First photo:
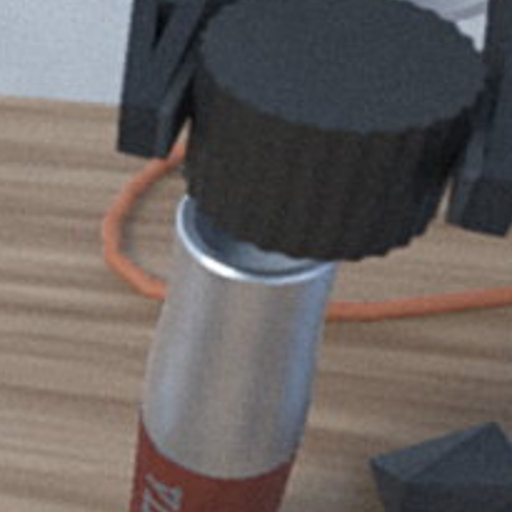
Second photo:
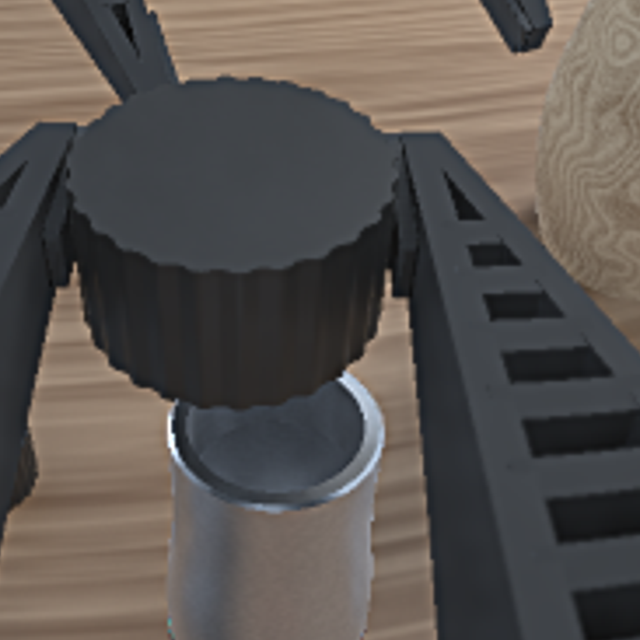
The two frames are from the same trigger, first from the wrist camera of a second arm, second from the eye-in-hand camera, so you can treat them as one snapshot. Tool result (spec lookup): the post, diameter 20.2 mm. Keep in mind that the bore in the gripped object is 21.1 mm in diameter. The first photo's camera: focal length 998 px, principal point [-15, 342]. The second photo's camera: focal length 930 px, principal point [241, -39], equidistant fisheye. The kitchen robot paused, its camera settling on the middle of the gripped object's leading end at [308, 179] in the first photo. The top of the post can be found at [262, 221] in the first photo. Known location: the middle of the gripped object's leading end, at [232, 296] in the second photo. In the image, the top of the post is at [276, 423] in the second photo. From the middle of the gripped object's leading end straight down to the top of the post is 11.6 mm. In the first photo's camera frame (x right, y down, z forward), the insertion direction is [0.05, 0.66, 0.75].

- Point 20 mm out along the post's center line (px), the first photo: [292, 79]
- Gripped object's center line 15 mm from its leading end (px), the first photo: [339, 55]
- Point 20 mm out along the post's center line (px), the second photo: [282, 264]
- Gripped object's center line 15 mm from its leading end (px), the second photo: [231, 163]
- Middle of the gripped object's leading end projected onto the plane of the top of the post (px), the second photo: [232, 382]
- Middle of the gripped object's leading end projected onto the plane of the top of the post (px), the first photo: [288, 257]
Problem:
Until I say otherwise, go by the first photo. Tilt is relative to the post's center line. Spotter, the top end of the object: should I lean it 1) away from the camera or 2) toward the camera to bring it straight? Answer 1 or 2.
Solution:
2
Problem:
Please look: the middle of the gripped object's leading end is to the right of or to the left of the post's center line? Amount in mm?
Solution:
Right, 3.9 mm
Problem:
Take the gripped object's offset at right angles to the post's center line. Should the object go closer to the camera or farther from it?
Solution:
Farther
